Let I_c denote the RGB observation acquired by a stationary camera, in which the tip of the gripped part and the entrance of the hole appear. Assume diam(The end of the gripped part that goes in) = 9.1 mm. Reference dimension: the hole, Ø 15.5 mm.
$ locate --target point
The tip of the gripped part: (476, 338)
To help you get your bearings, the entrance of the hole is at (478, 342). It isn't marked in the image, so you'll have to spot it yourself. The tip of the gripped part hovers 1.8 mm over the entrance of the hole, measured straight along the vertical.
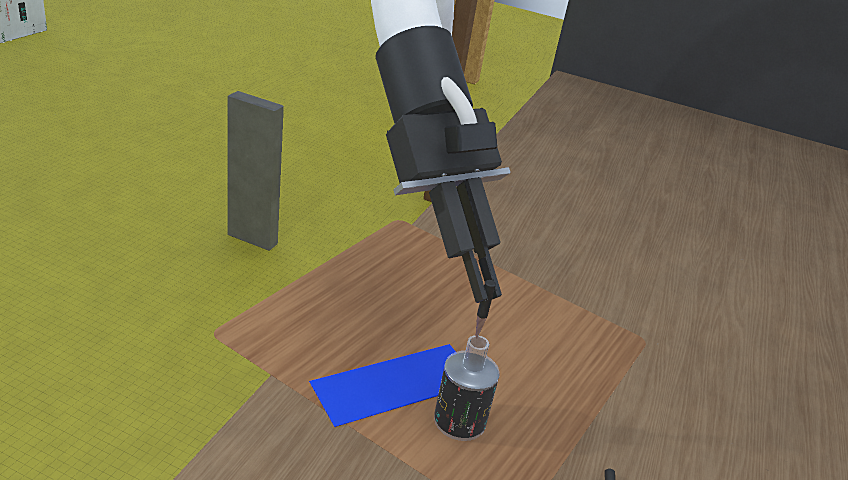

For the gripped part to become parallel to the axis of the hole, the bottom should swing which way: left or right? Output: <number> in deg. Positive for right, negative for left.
1
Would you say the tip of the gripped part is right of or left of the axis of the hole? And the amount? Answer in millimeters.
left, 2.9 mm
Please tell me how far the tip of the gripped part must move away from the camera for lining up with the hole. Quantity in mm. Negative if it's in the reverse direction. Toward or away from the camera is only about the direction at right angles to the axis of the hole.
-3.2
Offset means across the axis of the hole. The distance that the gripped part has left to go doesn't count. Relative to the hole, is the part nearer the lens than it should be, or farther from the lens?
Farther
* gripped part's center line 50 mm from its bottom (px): (487, 294)
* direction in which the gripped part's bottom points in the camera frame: [-0.16, 0.84, 0.53]
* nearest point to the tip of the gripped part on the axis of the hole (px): (478, 340)
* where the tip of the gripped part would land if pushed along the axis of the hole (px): (476, 339)
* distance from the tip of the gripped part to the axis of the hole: 4.3 mm
